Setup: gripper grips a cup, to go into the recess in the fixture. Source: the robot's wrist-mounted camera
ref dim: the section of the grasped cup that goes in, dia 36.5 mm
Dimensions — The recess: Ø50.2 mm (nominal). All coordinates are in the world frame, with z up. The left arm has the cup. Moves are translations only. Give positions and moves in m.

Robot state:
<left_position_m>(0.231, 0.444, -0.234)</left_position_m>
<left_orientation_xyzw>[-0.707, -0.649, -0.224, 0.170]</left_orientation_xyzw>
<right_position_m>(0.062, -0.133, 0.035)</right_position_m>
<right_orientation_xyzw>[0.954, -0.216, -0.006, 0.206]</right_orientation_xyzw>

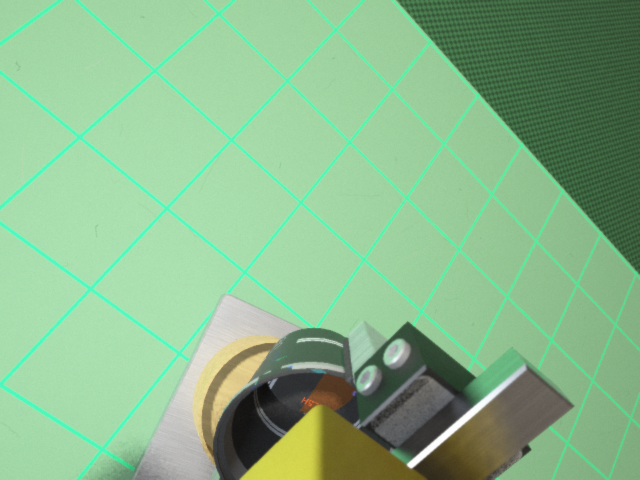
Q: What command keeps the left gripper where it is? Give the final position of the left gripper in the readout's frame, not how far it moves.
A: (0.231, 0.444, -0.234)
